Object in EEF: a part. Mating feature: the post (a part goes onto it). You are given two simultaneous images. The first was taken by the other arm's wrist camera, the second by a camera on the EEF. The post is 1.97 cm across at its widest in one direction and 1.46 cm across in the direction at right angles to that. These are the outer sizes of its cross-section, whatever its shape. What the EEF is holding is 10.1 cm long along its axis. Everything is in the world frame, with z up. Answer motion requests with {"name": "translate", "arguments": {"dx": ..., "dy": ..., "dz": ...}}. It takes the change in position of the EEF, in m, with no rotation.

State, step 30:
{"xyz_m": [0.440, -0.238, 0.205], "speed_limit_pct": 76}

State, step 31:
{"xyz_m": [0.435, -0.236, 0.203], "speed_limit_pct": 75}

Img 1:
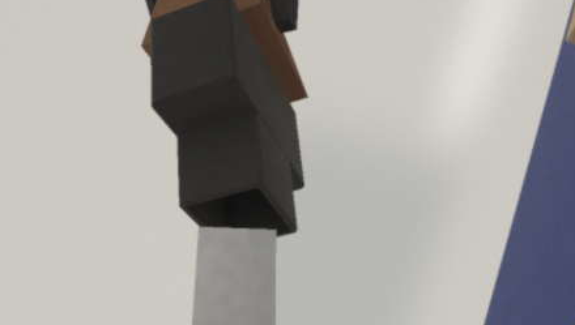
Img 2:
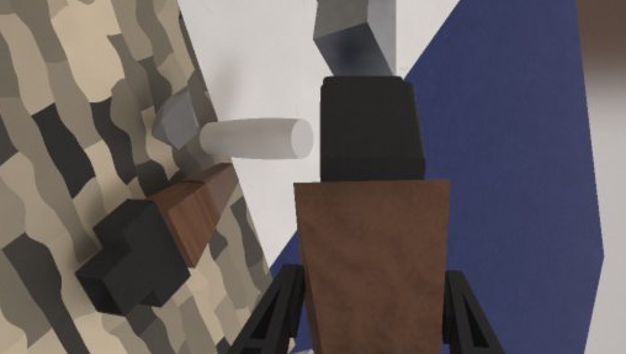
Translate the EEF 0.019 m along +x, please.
{"name": "translate", "arguments": {"dx": 0.019, "dy": 0.000, "dz": 0.000}}
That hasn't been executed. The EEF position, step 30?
[0.440, -0.238, 0.205]
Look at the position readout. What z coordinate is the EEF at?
0.203 m
